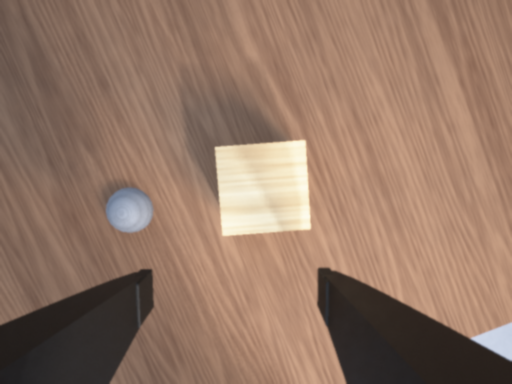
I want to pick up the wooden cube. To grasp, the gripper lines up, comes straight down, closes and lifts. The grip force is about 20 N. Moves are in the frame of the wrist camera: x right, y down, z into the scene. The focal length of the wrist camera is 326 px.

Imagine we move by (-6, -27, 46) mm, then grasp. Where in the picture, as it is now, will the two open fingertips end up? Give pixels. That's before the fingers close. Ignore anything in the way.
(166, 226) and (294, 225)

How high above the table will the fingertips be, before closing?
29 mm

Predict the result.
A finger hits the wooden cube on the way in.

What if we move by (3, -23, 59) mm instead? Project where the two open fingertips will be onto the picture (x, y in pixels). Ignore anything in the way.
(185, 229) and (306, 228)

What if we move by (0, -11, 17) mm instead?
(163, 258) and (311, 257)

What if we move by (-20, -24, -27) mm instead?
(86, 251) and (282, 250)

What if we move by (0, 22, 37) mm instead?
(172, 305) and (306, 304)

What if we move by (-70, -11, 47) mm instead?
(67, 249) and (195, 248)

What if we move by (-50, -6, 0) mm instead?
(55, 277) and (219, 276)
